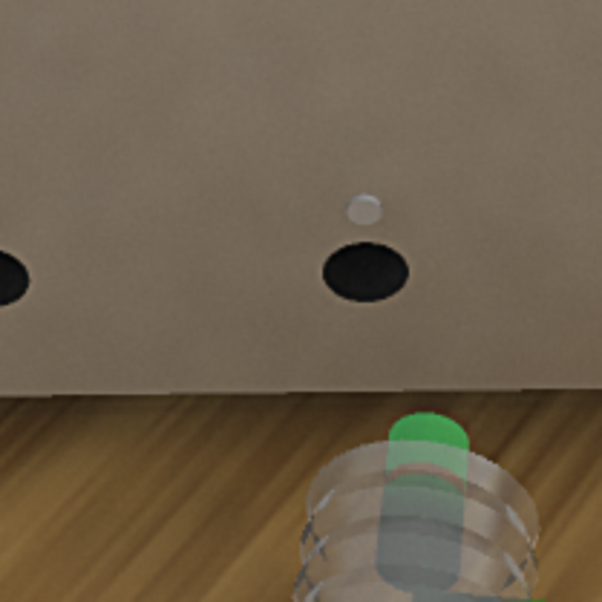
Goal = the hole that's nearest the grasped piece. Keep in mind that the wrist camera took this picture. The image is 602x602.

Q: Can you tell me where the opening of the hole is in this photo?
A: (365, 272)
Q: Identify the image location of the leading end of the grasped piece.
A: (429, 438)
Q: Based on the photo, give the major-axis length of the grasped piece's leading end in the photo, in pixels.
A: 81
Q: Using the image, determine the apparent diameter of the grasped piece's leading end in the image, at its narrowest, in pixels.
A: 52
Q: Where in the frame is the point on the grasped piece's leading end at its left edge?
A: (389, 435)
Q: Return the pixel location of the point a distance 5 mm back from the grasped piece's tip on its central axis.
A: (421, 517)
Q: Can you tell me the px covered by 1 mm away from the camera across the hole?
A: 12.0
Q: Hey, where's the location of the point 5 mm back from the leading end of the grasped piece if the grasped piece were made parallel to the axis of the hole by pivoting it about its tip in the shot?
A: (433, 518)
